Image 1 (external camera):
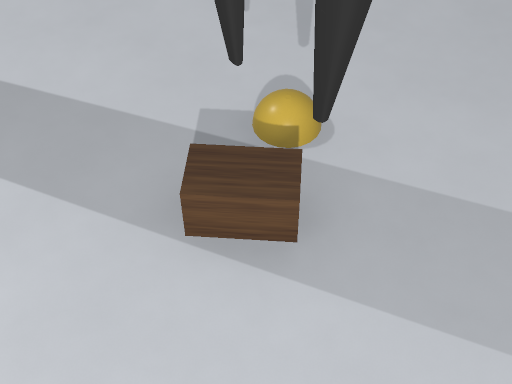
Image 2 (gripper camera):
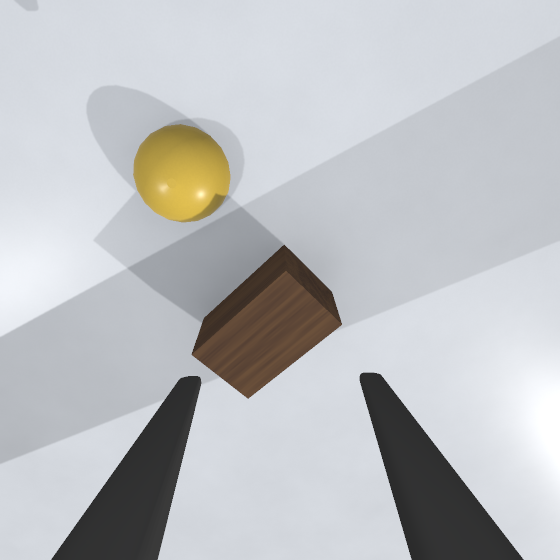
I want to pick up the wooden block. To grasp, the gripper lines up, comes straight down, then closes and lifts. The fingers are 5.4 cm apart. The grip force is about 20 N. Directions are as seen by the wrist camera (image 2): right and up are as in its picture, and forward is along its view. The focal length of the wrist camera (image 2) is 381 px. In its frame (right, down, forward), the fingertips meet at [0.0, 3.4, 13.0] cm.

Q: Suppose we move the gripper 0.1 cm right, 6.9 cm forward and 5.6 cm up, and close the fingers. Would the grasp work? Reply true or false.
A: false

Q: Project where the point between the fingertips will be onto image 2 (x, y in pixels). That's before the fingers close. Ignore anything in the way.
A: [281, 236]

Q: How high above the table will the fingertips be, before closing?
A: 0.2 cm

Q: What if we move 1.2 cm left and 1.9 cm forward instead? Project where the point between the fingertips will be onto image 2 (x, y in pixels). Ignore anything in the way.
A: [249, 366]

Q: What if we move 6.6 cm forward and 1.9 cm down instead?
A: [280, 382]
